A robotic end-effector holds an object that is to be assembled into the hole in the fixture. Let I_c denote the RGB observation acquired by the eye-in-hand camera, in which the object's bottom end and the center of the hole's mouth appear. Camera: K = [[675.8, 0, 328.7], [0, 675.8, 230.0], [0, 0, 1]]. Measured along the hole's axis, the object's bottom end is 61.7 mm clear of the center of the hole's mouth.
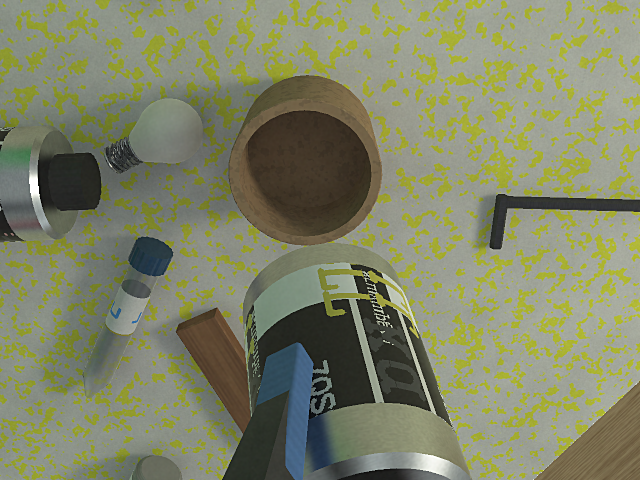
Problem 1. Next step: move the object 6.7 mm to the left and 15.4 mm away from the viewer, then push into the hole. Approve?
No. That move goes the wrong way. Tilt the object's back end 9 deg to the left and 14 deg toward the viewer, pivoting on its leading end. Move the object 6.7 mm to the left and 15.4 mm toward the viewer. Then slide it straight in.
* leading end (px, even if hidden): (322, 301)
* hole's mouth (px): (305, 175)
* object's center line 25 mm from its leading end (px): (337, 371)
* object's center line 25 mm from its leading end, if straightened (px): (322, 352)
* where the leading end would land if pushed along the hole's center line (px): (322, 217)
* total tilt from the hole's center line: 16 deg
